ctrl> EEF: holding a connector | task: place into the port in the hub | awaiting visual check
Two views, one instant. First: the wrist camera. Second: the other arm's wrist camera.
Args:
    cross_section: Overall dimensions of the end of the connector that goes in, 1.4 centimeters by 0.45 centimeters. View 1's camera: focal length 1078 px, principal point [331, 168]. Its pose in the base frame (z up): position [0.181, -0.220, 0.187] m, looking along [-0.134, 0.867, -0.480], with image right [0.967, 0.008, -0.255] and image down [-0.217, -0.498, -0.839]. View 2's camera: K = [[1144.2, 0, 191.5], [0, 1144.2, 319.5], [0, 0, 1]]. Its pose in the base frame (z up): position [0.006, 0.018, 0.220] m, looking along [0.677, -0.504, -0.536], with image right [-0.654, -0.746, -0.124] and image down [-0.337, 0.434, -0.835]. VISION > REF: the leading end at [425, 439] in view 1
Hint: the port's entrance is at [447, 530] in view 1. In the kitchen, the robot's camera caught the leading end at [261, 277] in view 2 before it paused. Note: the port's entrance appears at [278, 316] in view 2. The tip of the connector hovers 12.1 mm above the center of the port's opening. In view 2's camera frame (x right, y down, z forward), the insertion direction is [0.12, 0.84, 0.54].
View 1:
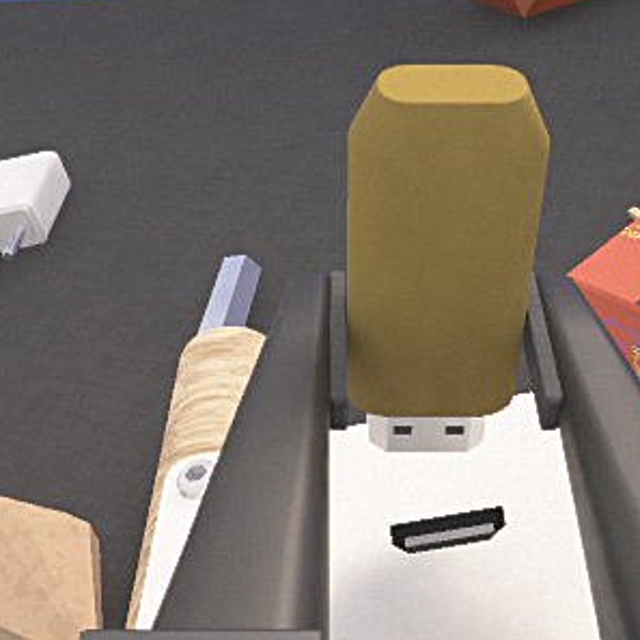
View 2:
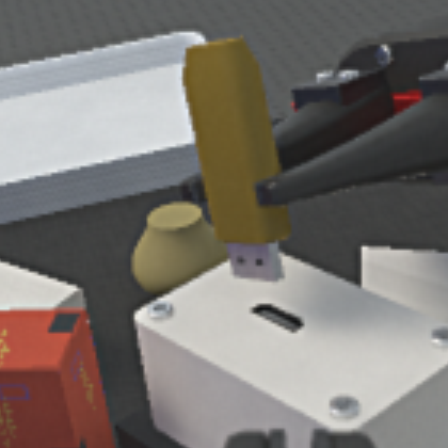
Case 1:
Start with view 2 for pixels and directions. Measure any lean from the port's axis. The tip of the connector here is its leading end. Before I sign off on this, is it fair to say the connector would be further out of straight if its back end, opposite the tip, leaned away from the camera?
Yes
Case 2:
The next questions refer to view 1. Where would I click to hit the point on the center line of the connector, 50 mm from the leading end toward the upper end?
[452, 88]
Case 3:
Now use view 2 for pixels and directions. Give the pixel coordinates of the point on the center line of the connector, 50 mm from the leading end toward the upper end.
[214, 45]
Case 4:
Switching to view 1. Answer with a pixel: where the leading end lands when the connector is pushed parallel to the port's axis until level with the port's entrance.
[445, 507]
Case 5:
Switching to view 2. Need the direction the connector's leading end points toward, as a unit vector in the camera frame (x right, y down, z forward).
[0.21, 0.93, 0.29]
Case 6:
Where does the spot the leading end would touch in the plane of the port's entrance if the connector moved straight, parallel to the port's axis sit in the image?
[266, 323]
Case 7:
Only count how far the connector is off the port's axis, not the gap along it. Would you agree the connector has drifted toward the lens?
Yes
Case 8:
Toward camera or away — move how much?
2.4 mm away from the camera.
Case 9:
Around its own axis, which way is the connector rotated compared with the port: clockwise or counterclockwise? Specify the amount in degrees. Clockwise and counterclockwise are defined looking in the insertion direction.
0 deg
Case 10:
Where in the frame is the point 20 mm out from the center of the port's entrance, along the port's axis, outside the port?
[270, 238]
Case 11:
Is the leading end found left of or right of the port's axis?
Left
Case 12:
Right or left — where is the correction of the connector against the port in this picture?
Right
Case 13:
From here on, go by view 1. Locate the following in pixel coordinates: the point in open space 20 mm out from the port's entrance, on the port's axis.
[412, 413]
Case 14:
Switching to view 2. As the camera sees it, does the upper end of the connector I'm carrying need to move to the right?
Yes
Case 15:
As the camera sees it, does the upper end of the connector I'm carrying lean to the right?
No
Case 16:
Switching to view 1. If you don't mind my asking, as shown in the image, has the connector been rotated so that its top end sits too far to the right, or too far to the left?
Its top end sits 14° too far to the right.
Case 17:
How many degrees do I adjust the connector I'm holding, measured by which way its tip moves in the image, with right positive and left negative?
14°
